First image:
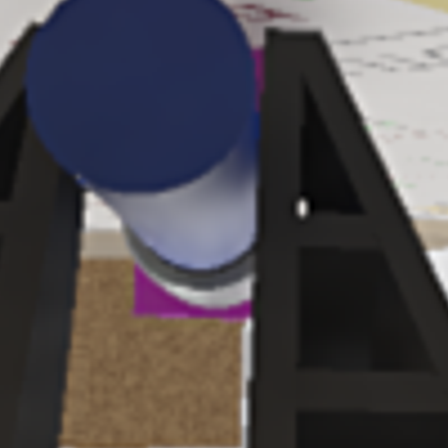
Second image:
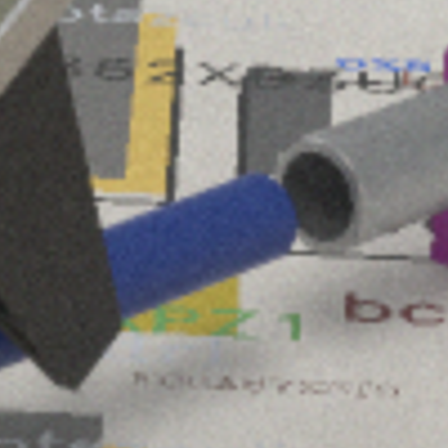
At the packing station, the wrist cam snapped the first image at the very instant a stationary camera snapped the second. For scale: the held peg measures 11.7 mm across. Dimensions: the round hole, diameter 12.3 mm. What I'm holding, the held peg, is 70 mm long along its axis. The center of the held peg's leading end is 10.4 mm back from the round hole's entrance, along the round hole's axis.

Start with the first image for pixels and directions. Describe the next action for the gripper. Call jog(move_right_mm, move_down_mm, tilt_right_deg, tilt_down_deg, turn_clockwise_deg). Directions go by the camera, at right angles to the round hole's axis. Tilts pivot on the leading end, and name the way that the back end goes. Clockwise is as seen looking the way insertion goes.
jog(-0.2, -0.1, 0, 0, 0)
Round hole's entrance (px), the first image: (202, 211)
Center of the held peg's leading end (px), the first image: (199, 203)
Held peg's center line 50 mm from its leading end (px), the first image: (164, 130)
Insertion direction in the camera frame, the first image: [-0.01, 0.18, 0.98]
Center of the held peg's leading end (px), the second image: (263, 216)
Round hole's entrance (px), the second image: (317, 196)
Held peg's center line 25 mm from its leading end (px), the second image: (128, 268)
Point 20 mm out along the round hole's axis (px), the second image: (213, 237)
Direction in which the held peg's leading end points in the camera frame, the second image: [0.62, -0.29, 0.73]
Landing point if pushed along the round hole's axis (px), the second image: (316, 195)
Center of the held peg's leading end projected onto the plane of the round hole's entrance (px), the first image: (204, 212)
